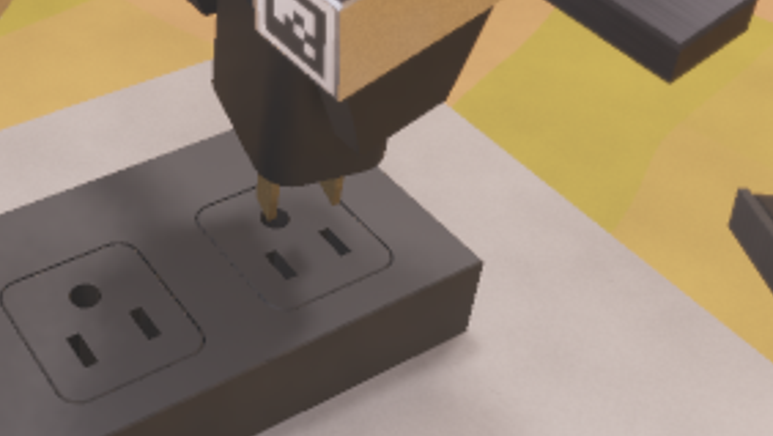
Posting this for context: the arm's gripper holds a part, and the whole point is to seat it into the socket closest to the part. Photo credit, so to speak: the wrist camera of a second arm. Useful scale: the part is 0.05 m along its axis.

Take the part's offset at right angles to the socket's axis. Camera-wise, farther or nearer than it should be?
Farther
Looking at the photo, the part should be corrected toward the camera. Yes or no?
Yes
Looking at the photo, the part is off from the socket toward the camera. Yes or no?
No
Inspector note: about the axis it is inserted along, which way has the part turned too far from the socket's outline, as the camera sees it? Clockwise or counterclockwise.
clockwise
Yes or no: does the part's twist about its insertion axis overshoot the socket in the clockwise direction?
Yes
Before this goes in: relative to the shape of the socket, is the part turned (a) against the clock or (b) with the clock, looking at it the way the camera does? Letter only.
b
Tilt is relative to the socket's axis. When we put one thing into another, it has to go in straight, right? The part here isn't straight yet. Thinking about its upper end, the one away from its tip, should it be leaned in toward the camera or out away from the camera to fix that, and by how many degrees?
Out away from the camera, 6 degrees.
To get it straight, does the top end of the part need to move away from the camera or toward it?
Away
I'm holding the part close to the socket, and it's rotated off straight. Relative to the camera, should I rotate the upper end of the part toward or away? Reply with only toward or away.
away
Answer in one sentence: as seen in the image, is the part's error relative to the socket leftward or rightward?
Its error is leftward.
